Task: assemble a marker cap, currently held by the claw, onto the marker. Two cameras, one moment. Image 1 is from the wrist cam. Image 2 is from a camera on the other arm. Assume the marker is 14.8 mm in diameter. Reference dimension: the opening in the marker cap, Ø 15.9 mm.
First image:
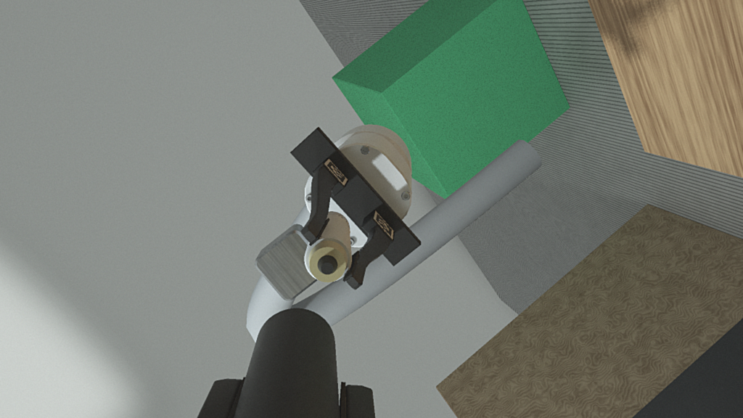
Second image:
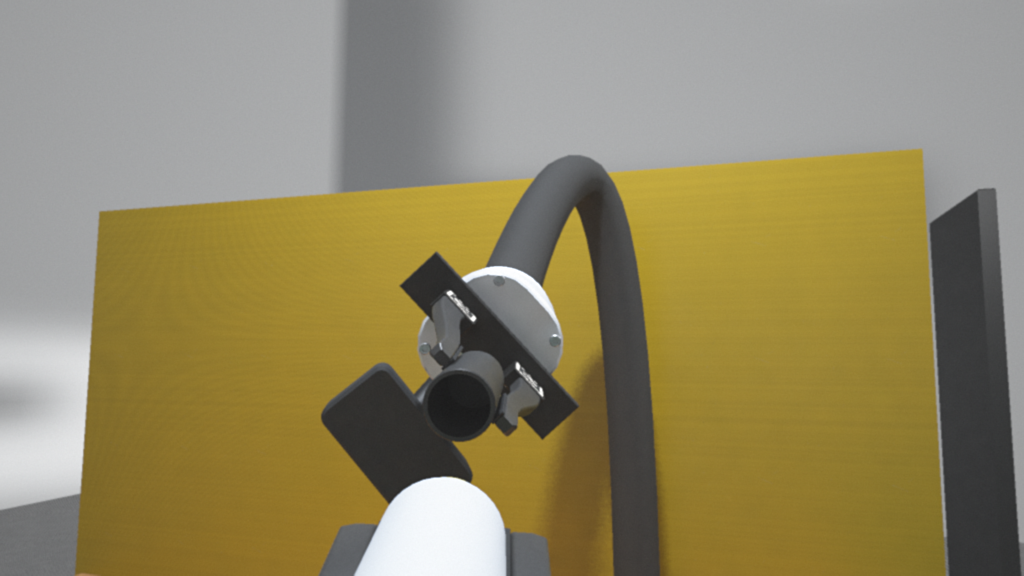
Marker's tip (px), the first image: (327, 268)
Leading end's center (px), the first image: (296, 344)
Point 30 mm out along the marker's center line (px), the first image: (324, 295)
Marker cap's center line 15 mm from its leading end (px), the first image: (292, 376)
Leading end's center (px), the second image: (459, 405)
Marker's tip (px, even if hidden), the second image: (449, 508)
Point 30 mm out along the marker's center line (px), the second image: (459, 459)
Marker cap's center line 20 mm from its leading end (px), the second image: (466, 393)
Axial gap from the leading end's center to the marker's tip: 60.5 mm
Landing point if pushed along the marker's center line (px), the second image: (436, 475)
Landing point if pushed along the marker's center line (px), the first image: (311, 273)
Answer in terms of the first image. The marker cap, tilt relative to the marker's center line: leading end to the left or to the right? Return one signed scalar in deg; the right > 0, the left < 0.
-3
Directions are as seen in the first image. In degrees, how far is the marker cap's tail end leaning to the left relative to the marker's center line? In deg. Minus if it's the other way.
-3
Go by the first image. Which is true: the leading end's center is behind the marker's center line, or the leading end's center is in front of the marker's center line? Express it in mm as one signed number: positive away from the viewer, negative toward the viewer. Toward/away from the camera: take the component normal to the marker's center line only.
+2.7
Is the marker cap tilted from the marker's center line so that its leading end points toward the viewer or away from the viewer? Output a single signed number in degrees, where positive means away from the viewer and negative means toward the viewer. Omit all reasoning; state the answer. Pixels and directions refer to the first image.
-1
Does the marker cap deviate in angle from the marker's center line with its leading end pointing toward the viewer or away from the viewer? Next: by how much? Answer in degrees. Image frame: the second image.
0 degrees
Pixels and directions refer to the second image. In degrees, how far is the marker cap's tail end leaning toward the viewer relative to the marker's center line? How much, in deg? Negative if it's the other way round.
0
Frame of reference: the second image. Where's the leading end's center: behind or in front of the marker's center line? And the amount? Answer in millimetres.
In front, 4.7 mm
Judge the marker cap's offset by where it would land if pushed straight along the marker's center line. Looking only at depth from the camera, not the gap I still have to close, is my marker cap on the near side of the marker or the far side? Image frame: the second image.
It's on the near side.
